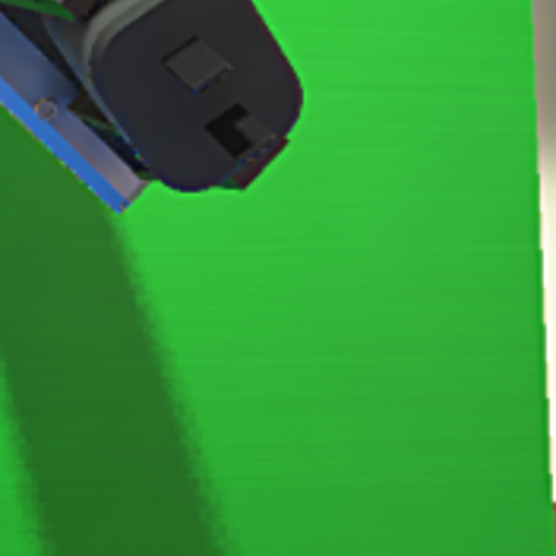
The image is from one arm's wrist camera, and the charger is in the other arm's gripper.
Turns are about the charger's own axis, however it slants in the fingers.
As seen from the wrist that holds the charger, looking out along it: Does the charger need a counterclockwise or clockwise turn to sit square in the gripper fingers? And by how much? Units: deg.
10° clockwise

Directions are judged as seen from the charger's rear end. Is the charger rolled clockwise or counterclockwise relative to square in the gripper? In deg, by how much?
10° counterclockwise

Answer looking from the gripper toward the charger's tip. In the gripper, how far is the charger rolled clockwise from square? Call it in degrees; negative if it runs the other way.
-10

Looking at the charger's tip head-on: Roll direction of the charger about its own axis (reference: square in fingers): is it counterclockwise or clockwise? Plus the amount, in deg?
10° clockwise
